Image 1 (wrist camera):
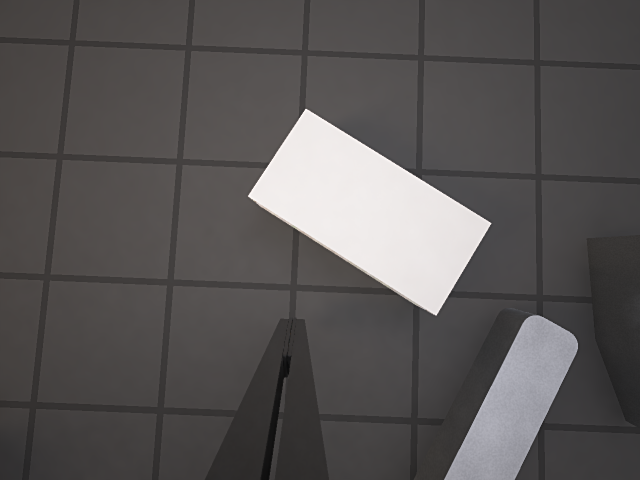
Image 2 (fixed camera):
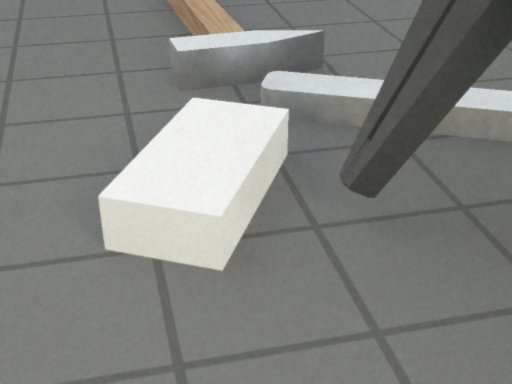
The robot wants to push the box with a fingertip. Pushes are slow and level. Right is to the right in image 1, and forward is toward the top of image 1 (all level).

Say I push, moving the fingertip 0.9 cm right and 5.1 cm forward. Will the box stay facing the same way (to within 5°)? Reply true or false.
false
